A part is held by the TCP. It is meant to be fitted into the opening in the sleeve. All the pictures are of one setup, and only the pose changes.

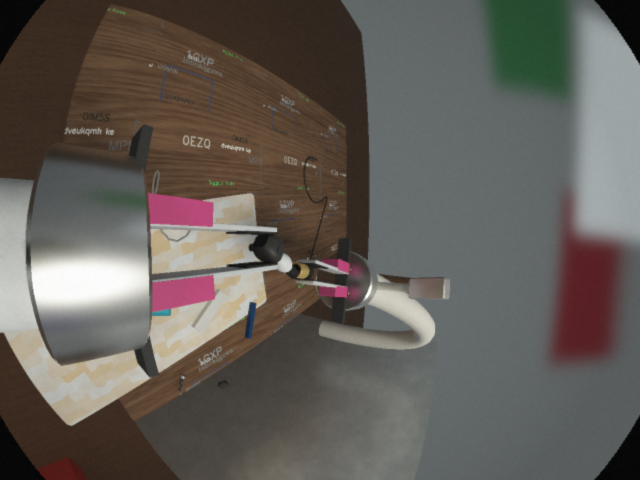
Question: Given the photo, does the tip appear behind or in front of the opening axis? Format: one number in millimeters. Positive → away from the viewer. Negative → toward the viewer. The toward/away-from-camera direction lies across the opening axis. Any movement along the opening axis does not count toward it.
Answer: -2.3
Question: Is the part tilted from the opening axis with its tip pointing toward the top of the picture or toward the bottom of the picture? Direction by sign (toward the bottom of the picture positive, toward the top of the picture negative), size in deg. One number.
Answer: 21
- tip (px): (294, 274)
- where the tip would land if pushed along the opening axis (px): (296, 274)
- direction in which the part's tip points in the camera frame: [0.36, 0.55, 0.76]

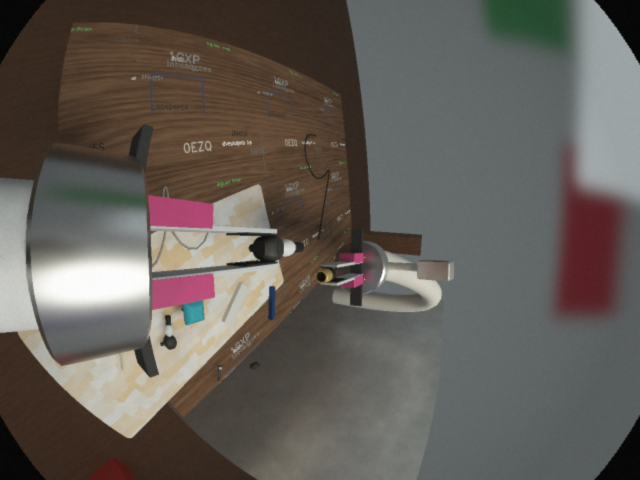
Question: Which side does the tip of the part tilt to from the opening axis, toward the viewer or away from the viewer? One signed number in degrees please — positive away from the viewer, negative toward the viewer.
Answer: 0
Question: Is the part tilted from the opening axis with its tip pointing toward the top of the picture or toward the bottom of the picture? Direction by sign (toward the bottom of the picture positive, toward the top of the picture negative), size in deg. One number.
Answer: 0
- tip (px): (300, 247)
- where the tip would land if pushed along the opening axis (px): (317, 246)
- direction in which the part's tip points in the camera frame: [0.46, 0.00, 0.89]

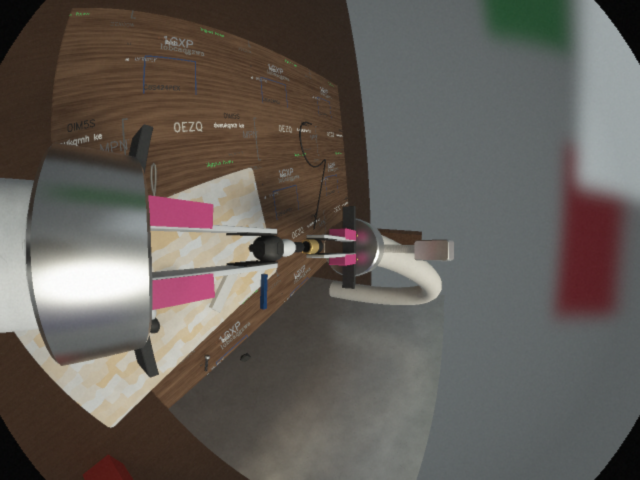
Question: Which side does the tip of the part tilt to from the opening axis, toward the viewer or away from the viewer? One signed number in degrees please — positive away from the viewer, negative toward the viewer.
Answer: 0
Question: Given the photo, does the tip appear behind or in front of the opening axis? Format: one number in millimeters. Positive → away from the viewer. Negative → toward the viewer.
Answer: 0.0
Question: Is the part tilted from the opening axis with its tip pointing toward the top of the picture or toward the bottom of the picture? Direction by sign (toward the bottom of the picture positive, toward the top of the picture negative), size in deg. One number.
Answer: 0
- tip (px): (300, 247)
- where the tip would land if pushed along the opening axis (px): (305, 246)
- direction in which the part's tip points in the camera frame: [0.46, 0.00, 0.89]

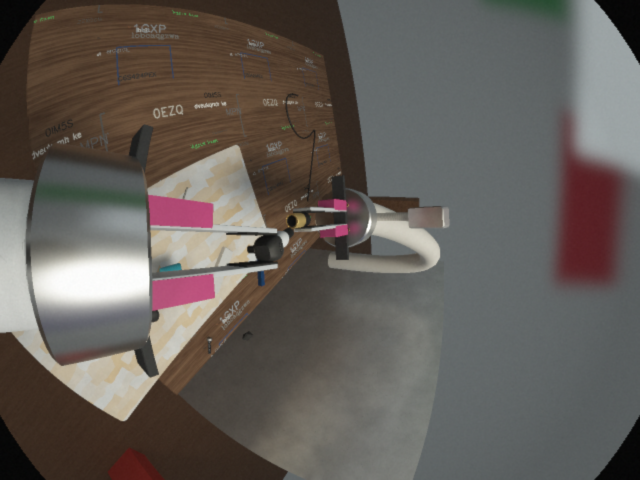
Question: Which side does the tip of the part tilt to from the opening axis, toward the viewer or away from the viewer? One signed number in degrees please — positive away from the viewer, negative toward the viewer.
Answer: 12
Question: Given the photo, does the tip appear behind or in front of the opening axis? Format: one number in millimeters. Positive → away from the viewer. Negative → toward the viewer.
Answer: 3.7
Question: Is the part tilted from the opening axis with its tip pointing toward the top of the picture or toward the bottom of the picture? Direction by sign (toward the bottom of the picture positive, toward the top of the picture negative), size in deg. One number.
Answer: -11
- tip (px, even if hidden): (289, 232)
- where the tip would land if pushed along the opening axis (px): (290, 232)
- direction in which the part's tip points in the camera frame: [0.22, -0.30, 0.93]

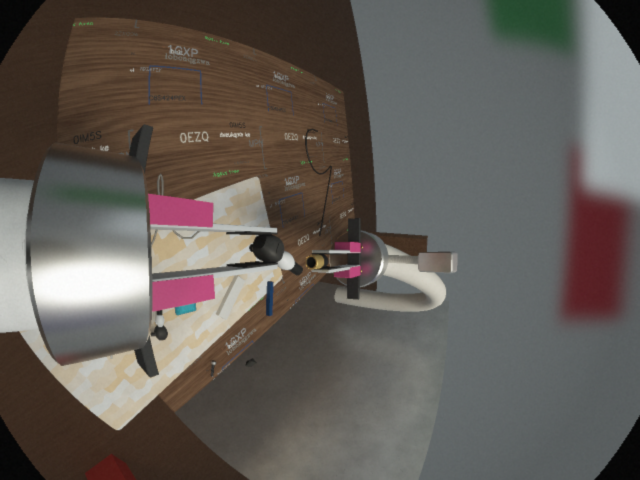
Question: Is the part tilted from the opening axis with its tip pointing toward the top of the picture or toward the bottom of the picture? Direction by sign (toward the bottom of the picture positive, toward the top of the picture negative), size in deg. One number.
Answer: 27
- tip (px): (298, 270)
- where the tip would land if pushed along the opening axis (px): (311, 268)
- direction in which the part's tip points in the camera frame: [0.44, 0.47, 0.77]

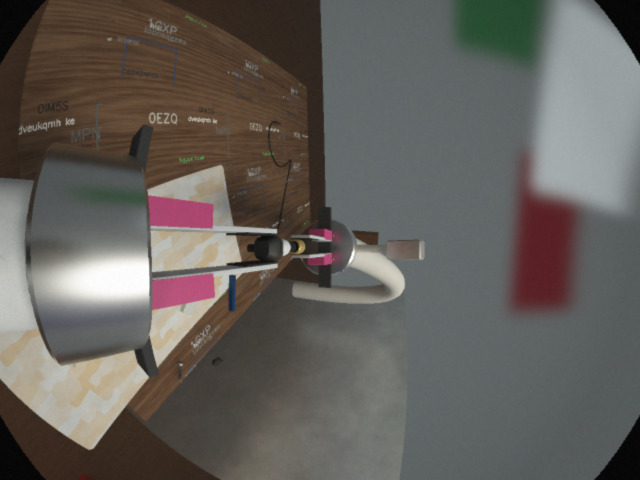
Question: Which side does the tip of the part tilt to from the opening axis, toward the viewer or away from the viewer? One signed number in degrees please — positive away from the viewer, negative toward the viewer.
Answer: 0
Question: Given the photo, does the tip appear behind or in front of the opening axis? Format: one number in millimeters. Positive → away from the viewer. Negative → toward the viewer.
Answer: -0.2
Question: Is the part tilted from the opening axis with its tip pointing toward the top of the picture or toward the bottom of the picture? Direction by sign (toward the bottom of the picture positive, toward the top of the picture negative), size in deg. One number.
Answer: 0
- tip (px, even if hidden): (291, 246)
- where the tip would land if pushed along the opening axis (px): (293, 246)
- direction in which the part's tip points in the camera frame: [0.27, 0.00, 0.96]

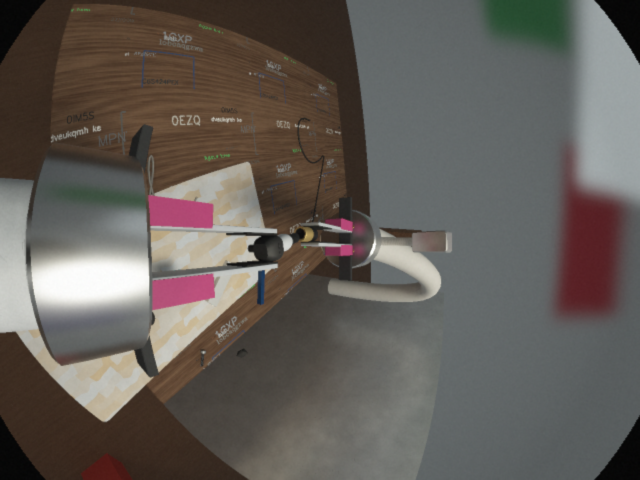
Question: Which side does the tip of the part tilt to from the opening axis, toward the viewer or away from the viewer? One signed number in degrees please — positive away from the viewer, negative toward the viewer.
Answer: 7
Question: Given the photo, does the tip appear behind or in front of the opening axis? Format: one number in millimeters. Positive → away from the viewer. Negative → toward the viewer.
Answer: 1.4
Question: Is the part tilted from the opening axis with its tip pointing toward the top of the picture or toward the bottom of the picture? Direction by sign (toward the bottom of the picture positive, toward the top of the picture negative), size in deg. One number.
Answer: -11
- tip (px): (295, 237)
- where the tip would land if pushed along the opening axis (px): (298, 237)
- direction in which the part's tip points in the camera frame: [0.35, -0.19, 0.92]

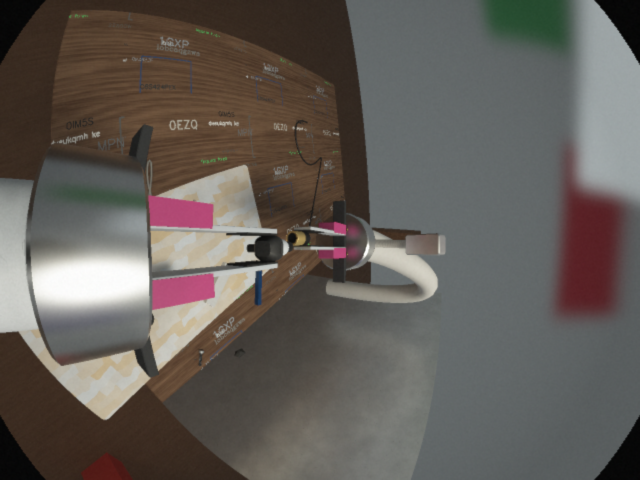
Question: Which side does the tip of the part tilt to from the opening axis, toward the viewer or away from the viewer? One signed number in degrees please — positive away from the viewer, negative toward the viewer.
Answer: 15
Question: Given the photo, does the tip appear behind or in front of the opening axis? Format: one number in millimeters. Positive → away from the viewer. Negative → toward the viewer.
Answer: -1.6
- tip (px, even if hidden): (288, 246)
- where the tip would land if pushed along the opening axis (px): (293, 246)
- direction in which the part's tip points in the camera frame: [0.21, 0.00, 0.98]
